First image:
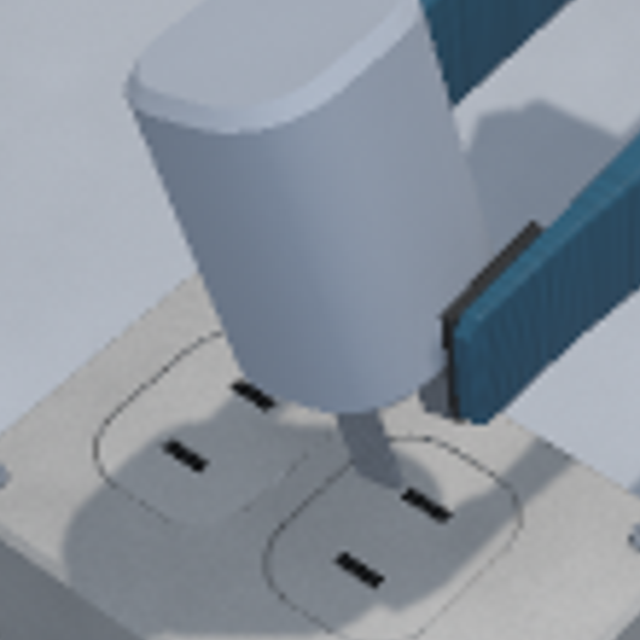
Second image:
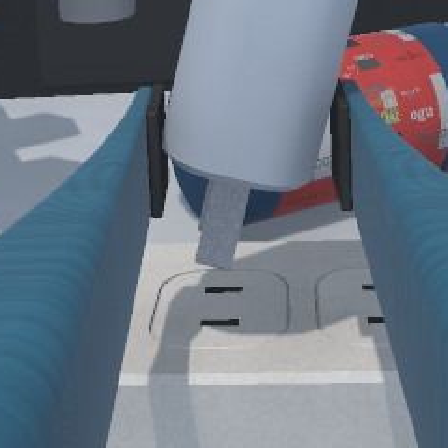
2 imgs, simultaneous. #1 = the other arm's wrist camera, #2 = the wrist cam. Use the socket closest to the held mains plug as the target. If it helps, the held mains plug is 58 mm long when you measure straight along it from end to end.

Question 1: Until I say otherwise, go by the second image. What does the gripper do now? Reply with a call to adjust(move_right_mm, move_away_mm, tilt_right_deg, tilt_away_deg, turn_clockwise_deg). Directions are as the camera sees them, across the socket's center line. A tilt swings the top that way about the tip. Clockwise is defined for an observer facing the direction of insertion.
adjust(1.0, 4.9, -15, 2, 3)
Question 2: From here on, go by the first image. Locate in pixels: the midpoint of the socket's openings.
[393, 537]
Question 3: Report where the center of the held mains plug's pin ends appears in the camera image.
[415, 448]
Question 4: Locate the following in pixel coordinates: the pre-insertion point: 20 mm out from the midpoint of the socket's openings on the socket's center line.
[379, 435]
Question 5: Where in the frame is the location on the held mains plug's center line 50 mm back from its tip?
[290, 93]
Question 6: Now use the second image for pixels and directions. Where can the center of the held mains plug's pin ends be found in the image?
[213, 249]
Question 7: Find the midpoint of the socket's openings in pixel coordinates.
[221, 305]
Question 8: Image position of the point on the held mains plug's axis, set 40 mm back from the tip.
[264, 35]
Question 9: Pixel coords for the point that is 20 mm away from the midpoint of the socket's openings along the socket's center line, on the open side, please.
[217, 201]
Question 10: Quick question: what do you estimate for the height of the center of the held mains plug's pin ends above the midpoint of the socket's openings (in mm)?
13 mm
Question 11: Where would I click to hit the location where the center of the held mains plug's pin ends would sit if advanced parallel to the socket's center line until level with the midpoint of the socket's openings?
[216, 319]
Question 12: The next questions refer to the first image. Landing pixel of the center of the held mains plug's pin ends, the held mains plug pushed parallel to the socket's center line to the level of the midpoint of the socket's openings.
[423, 514]
